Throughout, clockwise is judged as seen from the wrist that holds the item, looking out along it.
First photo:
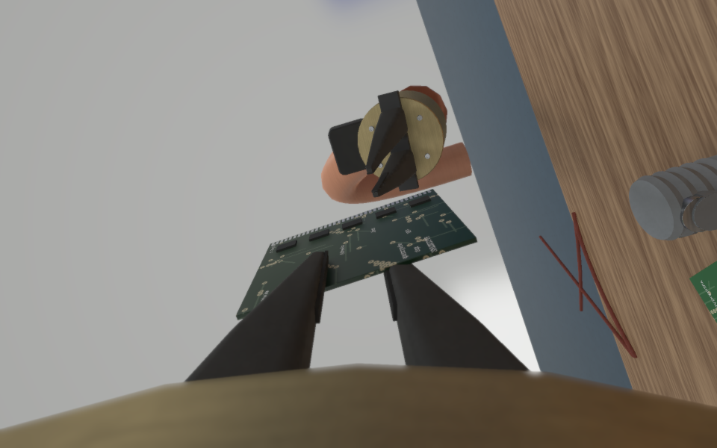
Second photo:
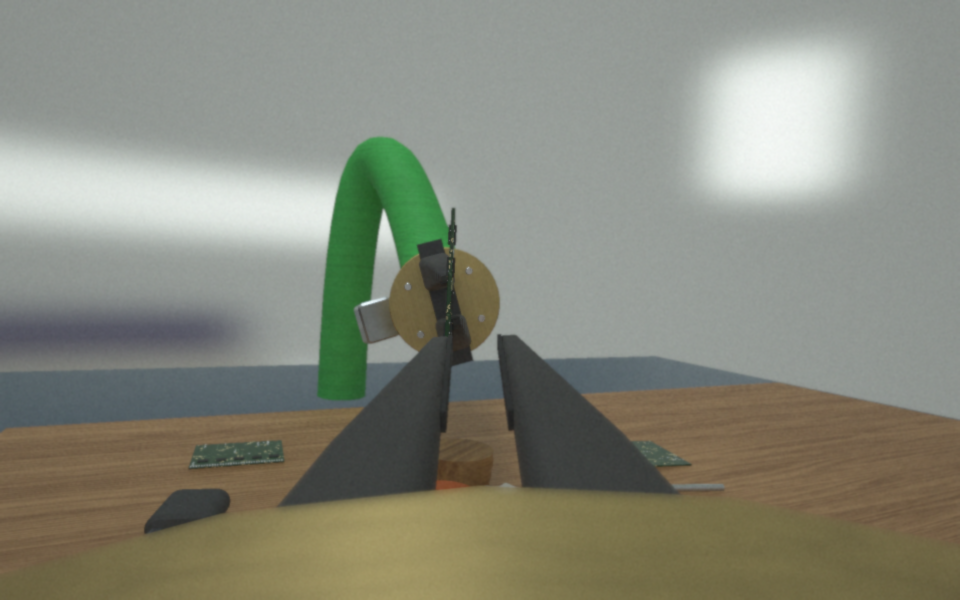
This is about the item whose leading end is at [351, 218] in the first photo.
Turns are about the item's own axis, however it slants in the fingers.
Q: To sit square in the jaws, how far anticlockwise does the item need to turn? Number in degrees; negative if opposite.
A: -18

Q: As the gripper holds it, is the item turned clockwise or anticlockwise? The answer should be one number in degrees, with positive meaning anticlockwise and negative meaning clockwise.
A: 18
